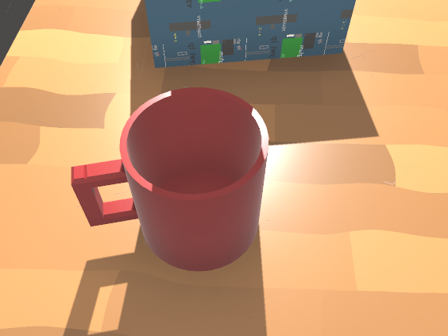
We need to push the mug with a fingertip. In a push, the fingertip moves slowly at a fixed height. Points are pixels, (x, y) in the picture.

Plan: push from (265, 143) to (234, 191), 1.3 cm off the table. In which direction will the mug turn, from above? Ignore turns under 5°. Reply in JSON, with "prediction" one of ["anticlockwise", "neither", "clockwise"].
{"prediction": "clockwise"}
